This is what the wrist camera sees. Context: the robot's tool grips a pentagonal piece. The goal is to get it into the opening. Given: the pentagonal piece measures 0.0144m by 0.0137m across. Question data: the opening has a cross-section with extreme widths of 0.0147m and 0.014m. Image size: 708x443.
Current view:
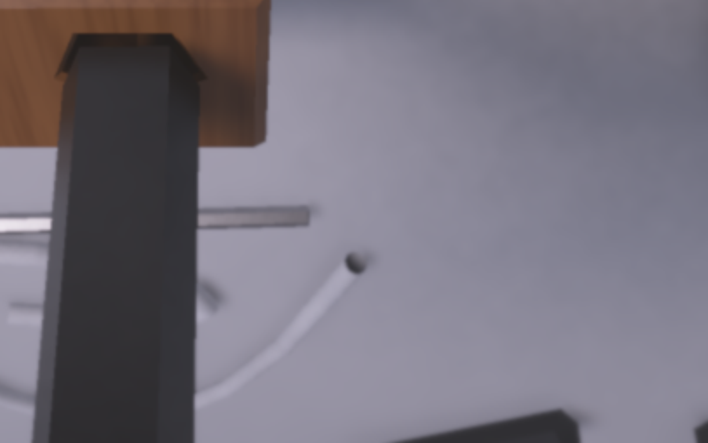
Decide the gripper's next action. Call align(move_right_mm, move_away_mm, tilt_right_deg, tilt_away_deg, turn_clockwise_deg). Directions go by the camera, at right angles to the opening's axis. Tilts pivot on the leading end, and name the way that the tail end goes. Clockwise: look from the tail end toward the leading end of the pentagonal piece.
align(-0.1, 0.0, 0, 0, 0)
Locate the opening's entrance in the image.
(128,66)
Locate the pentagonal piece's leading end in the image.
(129,75)
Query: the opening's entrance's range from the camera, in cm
12.9 cm
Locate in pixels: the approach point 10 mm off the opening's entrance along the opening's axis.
(124,155)
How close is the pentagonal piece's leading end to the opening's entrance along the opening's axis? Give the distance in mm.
1 mm
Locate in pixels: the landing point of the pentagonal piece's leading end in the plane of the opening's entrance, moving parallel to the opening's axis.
(130,66)
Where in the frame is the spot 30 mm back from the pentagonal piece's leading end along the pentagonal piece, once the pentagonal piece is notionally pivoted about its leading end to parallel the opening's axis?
(113,373)
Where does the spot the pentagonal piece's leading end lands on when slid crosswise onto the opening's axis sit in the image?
(128,75)
